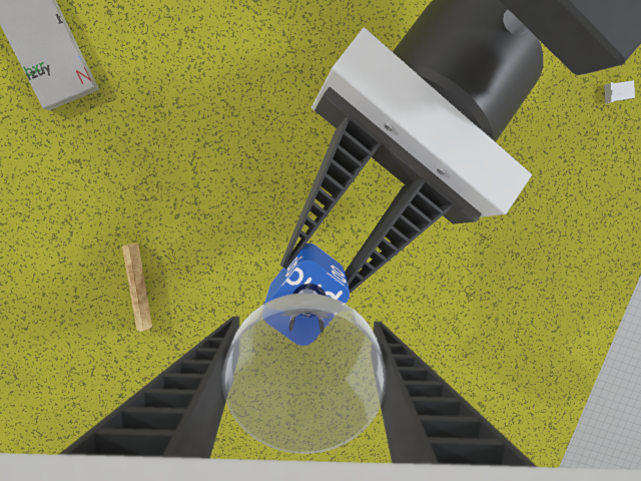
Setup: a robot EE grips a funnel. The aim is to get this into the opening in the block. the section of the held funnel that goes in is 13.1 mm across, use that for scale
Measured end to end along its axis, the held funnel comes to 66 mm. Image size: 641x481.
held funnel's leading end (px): x=307, y=300
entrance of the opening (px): x=309, y=300
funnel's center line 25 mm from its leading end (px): x=306, y=323
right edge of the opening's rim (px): x=327, y=301
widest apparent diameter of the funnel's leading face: 24 px
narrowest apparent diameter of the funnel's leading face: 22 px
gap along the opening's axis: 0.0035 m
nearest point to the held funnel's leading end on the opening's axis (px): x=309, y=303
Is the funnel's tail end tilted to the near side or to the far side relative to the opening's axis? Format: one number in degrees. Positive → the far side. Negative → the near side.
0
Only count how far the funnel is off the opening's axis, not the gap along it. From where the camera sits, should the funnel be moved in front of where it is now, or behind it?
behind
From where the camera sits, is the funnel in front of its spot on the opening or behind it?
in front
